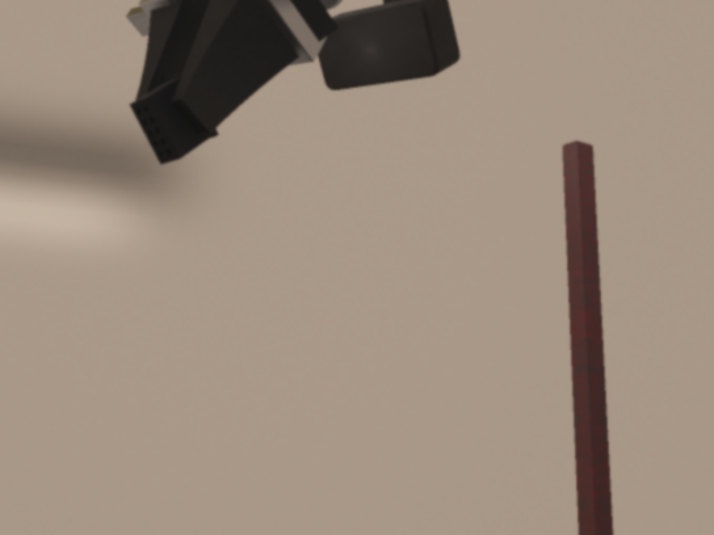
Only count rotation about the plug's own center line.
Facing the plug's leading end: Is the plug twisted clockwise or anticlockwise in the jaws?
Anticlockwise
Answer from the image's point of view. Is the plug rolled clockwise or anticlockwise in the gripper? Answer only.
Anticlockwise
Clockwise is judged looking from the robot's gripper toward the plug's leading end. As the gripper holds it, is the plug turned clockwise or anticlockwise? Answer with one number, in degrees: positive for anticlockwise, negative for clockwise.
-8
